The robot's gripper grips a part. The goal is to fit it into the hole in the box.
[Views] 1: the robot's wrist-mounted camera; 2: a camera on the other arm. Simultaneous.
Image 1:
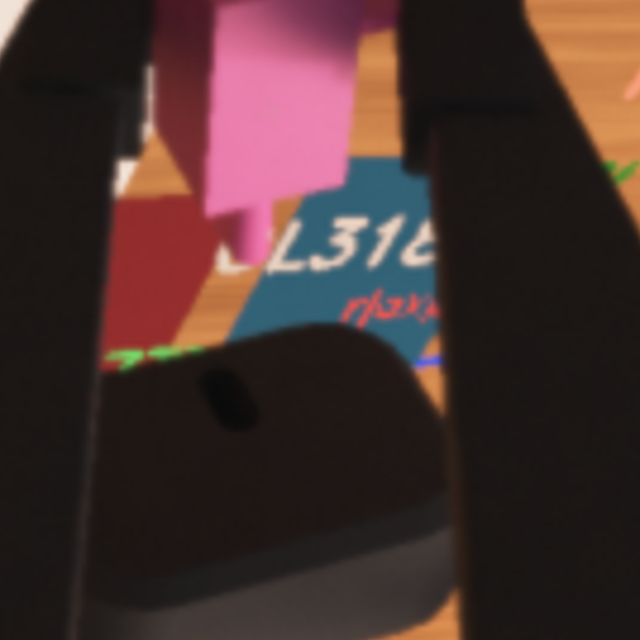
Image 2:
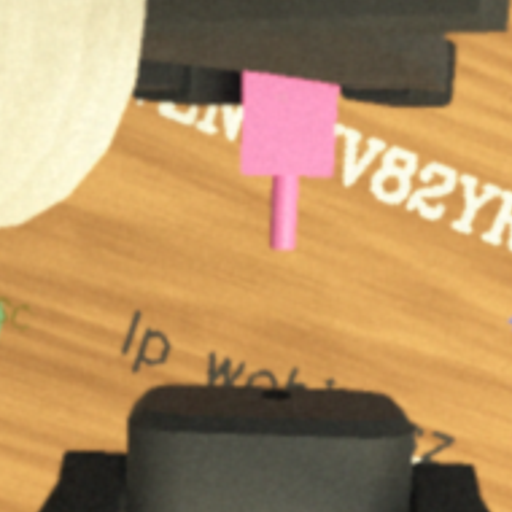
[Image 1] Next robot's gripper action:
It's lined up and straight, so push it straight in.
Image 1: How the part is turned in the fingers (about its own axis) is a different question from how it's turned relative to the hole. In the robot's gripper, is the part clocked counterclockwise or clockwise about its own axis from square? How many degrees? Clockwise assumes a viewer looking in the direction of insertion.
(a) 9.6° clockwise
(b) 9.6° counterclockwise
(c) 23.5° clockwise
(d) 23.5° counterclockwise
d
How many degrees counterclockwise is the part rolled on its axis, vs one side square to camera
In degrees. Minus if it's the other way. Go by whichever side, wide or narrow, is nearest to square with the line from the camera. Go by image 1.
25.2
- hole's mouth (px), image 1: x=229, y=399
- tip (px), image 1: x=239, y=237
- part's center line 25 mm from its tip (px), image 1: x=255, y=15
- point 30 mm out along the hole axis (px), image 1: x=247, y=164
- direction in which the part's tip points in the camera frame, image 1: [0.00, 0.75, 0.66]
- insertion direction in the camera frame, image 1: [0.00, 0.75, 0.66]
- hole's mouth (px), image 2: x=276, y=394
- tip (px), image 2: x=281, y=247
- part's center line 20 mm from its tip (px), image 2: x=288, y=99
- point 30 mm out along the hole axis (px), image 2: x=286, y=185
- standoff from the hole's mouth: 0.0215 m
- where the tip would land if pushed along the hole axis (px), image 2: x=274, y=394
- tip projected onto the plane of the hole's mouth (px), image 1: x=227, y=400
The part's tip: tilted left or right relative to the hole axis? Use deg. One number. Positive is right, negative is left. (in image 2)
0.2
